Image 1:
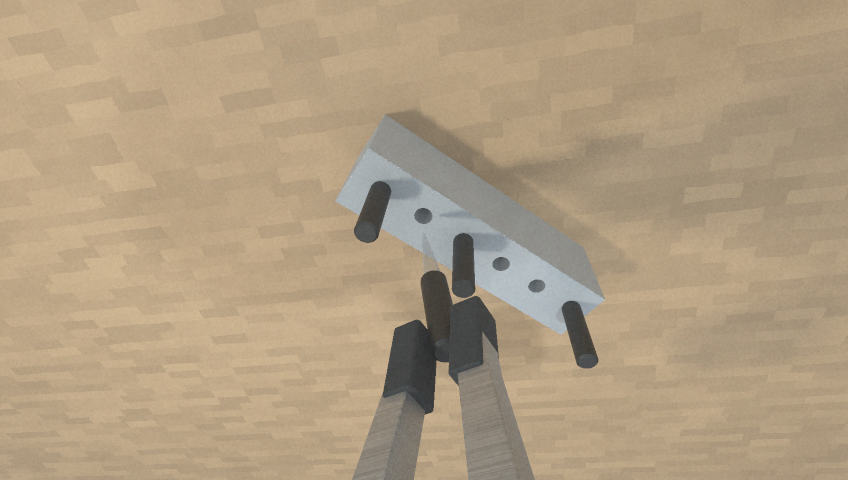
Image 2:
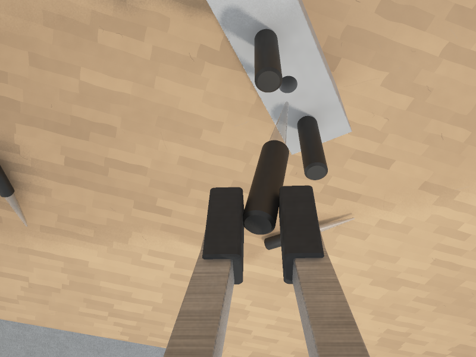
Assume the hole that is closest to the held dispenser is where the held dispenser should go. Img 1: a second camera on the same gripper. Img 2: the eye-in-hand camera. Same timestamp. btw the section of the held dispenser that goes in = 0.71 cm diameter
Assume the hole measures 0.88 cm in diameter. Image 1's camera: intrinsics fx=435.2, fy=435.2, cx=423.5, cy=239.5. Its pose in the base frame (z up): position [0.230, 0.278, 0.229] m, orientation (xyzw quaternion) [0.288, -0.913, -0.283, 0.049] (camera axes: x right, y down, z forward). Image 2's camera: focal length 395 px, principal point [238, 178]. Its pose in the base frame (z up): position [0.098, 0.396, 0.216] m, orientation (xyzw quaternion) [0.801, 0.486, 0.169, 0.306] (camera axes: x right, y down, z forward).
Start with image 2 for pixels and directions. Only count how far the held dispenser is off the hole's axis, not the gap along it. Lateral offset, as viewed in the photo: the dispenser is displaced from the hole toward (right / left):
Left

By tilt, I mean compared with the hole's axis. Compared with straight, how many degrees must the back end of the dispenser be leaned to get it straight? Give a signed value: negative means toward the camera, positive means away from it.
+4°

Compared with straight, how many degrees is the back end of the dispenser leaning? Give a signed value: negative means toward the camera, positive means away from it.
-4°

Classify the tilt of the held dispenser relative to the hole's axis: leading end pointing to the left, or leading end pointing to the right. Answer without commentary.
right
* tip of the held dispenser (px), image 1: [423, 234]
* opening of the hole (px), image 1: [423, 216]
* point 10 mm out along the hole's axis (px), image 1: [421, 226]
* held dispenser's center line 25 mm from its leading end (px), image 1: [430, 264]
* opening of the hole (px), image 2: [287, 84]
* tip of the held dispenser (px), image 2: [286, 102]
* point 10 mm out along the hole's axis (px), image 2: [289, 95]
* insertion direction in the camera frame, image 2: [0.03, -0.65, 0.76]
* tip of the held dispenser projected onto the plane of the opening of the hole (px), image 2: [284, 84]
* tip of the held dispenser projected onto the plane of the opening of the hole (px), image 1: [426, 215]
